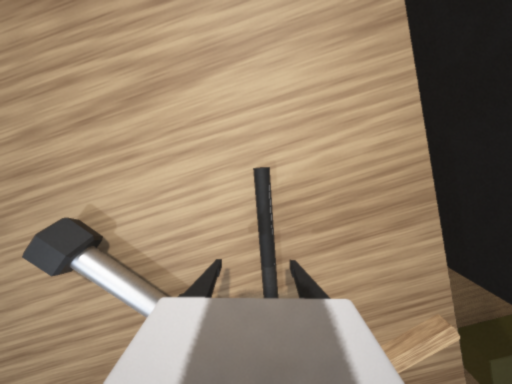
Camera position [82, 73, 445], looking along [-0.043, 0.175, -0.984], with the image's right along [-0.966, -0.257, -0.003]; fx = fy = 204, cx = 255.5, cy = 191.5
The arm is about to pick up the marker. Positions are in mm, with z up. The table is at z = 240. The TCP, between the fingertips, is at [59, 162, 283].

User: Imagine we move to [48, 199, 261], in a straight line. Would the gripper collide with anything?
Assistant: No.

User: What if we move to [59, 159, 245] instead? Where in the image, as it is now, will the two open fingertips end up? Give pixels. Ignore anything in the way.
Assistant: [228, 241] and [284, 241]

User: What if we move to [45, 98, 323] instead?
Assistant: [257, 210] and [351, 211]

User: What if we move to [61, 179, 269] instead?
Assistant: [218, 270] and [280, 270]
